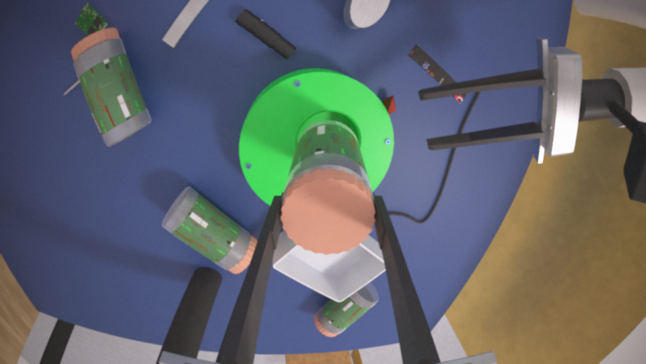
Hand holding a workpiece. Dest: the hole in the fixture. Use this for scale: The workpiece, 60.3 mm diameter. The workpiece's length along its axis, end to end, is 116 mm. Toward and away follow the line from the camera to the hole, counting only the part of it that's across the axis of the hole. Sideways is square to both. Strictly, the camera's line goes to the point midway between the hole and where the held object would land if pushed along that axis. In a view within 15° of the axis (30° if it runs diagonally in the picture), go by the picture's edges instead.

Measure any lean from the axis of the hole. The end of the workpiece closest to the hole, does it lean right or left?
It leans right.
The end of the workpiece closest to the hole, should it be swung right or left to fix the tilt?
It should be swung left.
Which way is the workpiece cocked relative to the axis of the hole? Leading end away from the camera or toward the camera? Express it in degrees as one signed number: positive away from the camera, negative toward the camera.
5
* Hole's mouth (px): (329, 142)
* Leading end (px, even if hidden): (328, 149)
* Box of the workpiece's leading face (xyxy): [299, 121, 356, 174]
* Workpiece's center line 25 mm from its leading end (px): (328, 159)
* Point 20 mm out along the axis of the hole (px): (332, 149)
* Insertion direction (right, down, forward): [-0.18, -0.49, 0.85]
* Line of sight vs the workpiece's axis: 21 degrees
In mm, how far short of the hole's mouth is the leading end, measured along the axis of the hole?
Hard to tell from this far: roughly 11 to 40 mm. A closer look would settle it.
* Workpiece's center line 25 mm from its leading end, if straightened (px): (332, 159)
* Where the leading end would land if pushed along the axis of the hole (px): (325, 143)
